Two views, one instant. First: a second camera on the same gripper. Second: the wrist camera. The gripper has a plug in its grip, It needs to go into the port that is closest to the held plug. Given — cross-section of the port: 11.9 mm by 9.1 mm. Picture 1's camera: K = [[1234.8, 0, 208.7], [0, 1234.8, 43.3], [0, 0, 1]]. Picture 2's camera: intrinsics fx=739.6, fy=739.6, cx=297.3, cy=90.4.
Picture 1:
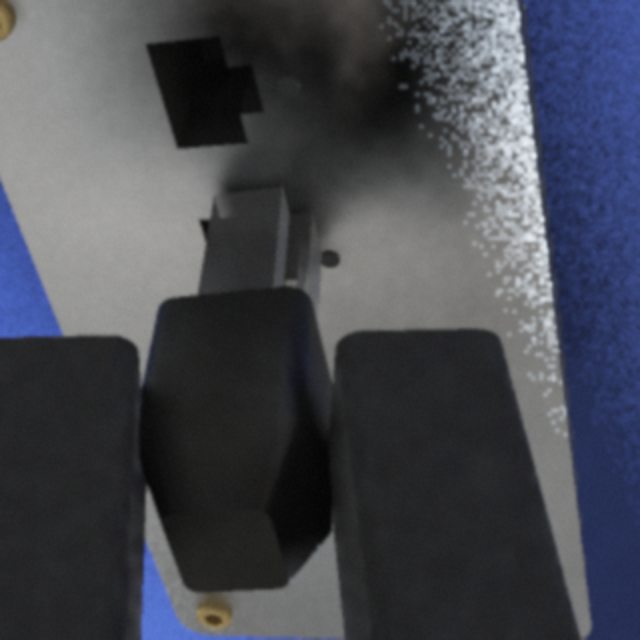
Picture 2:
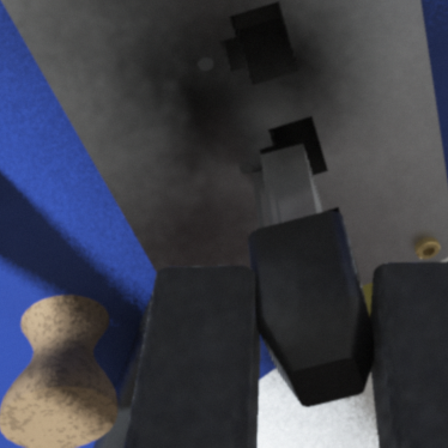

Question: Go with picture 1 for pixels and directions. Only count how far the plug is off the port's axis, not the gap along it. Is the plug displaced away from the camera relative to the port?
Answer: No

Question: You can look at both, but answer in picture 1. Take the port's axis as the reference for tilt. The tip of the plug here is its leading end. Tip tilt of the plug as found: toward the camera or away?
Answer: As found, the tip is tilted 2.6° away from the camera.

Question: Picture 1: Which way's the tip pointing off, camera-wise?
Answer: Away from the camera.

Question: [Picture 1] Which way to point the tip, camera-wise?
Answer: Toward the camera.

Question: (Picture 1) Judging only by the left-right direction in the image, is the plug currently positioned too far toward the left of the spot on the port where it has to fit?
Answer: No

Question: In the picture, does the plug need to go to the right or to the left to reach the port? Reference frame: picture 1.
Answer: It needs to go to the left.

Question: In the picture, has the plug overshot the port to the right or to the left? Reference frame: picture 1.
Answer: It has overshot to the right.

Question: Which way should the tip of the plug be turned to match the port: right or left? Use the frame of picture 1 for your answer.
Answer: Right

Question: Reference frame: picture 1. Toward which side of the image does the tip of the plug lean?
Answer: Left
